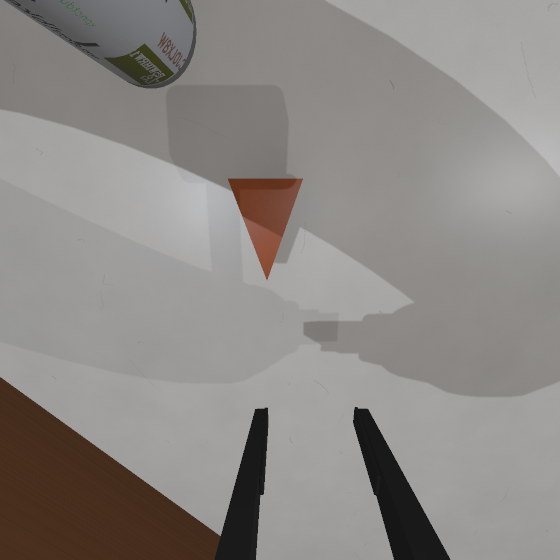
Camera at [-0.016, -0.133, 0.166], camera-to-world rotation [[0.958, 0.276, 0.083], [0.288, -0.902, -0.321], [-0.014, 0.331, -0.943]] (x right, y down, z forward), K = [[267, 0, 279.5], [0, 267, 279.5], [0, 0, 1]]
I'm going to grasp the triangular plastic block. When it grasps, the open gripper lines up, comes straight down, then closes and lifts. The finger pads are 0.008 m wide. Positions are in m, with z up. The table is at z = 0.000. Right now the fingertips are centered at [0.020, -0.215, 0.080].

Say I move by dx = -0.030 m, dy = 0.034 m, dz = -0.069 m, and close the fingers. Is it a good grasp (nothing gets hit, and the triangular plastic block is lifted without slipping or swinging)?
Yes.
